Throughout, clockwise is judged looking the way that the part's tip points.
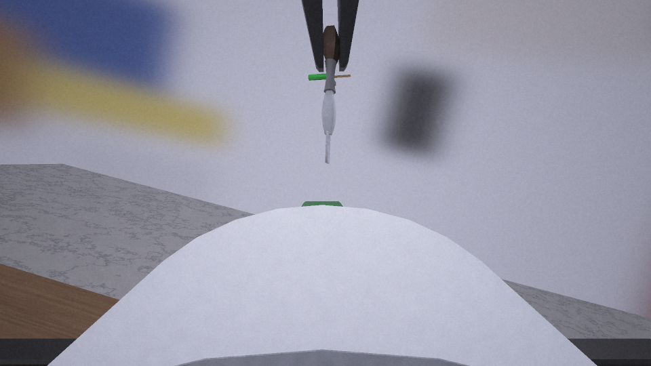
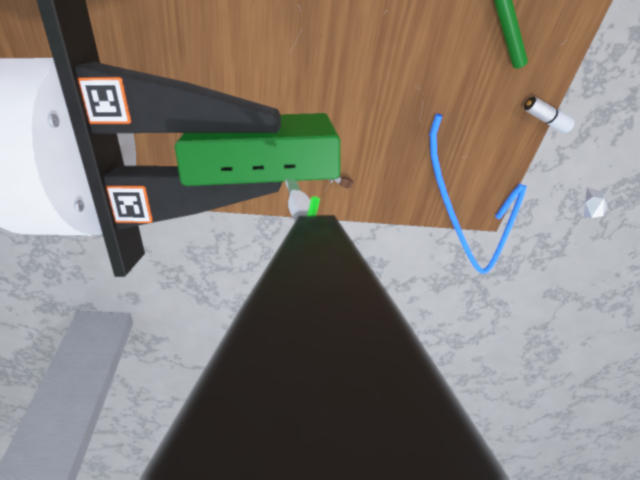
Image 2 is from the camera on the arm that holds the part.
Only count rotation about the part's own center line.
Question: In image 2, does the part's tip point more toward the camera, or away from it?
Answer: Away

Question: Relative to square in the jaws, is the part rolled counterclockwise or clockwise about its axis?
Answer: Clockwise
